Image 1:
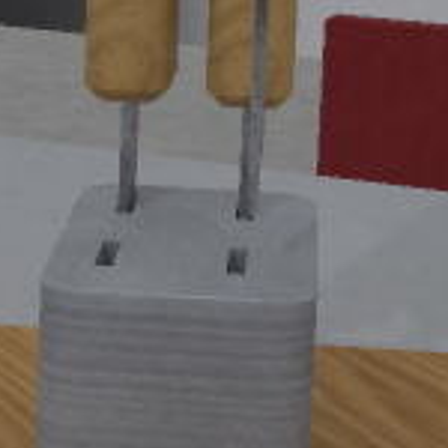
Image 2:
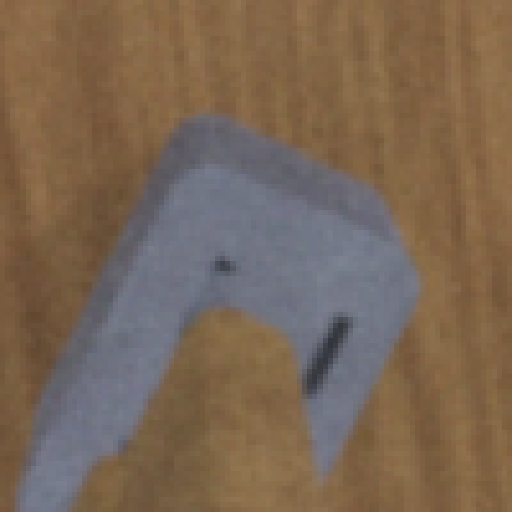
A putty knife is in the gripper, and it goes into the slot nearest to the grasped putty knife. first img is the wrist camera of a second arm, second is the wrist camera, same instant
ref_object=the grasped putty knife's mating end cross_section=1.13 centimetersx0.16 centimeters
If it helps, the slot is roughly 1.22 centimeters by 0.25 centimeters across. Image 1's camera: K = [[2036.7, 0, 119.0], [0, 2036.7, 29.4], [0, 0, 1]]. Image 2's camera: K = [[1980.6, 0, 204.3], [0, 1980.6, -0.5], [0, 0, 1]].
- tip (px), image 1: (253, 212)
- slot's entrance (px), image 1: (237, 261)
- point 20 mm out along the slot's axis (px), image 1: (243, 114)
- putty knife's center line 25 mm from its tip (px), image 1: (261, 25)
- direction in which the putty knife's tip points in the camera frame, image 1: [-0.03, 0.99, 0.17]
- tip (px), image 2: (202, 293)
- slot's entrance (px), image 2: (205, 301)
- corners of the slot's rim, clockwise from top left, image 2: (218, 256), (234, 264), (193, 346), (176, 338)
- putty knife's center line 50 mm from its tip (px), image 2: (209, 431)
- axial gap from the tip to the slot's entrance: 7 mm
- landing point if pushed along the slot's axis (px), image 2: (201, 277)
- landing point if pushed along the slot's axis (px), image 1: (250, 267)
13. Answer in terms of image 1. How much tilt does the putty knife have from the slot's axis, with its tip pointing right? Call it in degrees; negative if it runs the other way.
0
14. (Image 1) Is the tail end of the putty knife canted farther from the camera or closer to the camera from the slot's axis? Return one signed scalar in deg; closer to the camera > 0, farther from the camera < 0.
0
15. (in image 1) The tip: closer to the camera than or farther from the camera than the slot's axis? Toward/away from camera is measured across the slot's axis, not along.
closer
